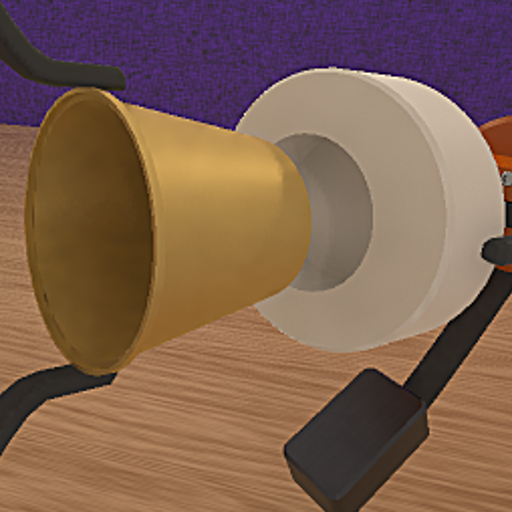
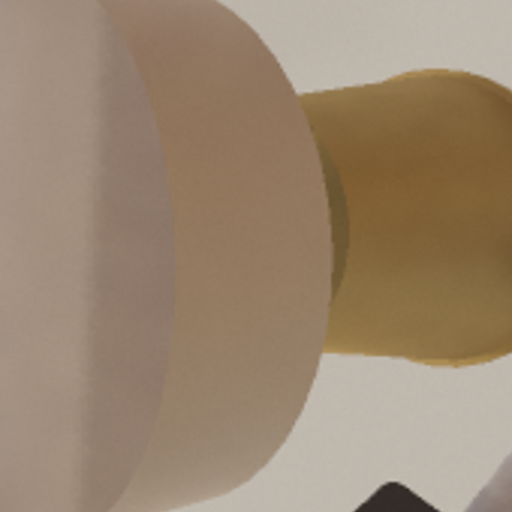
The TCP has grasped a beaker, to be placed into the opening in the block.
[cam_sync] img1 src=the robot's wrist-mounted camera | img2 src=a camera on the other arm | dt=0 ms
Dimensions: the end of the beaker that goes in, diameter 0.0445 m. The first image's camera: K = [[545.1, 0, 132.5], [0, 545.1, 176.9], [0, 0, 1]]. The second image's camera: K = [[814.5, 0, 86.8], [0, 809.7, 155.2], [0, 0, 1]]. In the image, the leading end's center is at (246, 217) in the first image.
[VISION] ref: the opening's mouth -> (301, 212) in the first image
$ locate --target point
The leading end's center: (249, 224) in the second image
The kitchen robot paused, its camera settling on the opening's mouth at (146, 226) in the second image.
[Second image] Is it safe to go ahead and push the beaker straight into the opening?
Yes. It's lined up and straight, so push it straight in.
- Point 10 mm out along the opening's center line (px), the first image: (278, 213)
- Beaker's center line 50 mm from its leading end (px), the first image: (85, 228)
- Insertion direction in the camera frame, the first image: [0.84, -0.01, 0.54]
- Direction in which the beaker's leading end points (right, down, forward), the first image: [0.84, -0.01, 0.54]
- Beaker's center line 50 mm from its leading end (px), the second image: (421, 216)
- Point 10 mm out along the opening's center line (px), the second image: (192, 224)
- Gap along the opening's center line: 23 mm
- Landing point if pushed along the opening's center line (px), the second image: (146, 228)
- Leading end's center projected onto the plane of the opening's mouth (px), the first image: (302, 212)
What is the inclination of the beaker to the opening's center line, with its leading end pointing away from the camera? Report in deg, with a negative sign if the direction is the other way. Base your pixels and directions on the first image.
0
